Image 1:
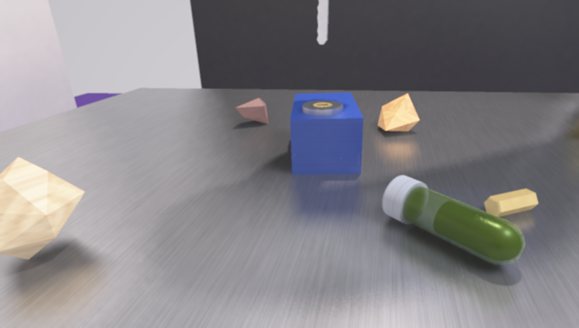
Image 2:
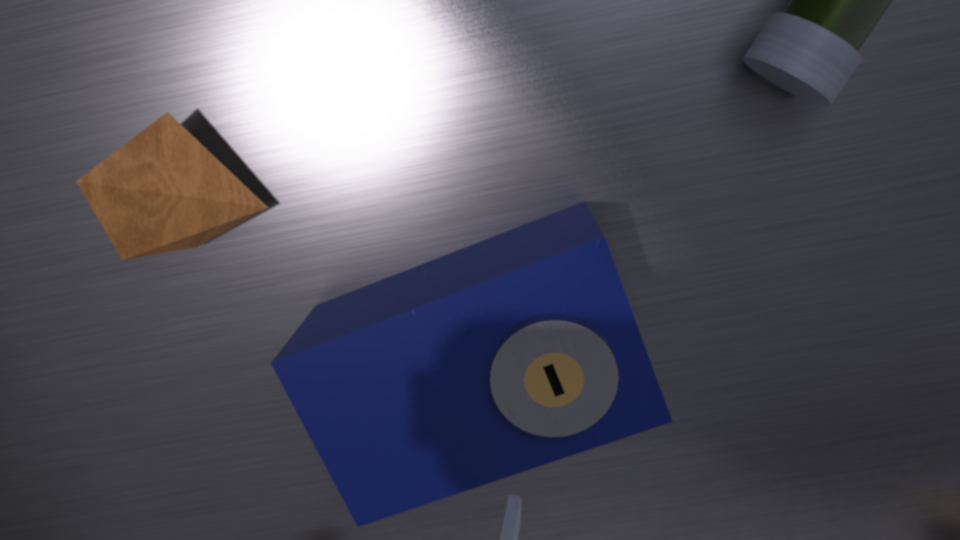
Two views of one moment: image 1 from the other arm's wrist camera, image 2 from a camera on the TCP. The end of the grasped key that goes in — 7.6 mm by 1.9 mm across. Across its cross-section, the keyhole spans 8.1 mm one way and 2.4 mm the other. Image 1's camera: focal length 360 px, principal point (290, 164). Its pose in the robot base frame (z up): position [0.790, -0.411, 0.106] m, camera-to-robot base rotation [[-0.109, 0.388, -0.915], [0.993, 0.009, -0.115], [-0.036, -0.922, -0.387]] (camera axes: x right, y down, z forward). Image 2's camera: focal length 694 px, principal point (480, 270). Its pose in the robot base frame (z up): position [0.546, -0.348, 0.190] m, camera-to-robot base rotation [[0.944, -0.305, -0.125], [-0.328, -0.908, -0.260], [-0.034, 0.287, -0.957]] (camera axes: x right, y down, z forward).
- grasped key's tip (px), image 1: (321, 44)
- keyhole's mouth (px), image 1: (322, 104)
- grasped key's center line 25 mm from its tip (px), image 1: (322, 5)
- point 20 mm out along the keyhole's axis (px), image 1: (322, 76)
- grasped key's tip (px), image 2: (515, 503)
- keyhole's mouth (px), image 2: (554, 380)
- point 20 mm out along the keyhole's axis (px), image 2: (560, 424)
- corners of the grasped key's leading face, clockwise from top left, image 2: (510, 497), (521, 498), (521, 509), (510, 508)
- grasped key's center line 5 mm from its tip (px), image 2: (512, 522)
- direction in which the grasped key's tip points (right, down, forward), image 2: [0.15, -0.29, 0.94]
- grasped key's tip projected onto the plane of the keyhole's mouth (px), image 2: (513, 396)
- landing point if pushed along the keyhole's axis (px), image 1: (321, 101)
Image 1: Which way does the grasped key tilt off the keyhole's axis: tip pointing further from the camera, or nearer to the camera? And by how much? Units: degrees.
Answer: nearer, 7 deg
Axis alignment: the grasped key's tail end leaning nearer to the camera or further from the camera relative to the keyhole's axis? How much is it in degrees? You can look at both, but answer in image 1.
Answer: further, 7 deg
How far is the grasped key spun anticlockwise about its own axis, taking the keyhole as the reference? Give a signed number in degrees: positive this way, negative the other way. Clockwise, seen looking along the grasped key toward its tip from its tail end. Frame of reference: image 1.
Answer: -22
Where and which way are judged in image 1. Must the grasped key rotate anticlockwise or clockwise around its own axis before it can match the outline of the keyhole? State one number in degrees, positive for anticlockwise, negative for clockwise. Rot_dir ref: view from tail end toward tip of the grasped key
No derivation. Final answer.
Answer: +22
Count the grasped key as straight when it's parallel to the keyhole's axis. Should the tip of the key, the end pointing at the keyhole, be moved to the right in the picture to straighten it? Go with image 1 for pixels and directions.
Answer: Yes
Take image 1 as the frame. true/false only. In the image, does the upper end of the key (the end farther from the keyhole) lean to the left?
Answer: false
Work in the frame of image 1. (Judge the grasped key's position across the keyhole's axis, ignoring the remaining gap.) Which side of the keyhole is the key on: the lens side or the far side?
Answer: the far side
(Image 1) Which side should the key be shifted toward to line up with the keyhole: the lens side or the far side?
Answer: the lens side
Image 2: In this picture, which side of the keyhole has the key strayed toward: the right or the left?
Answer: It has strayed toward the left.
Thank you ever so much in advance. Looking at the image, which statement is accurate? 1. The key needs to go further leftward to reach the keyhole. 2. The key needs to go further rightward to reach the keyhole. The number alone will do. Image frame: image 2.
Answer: 2
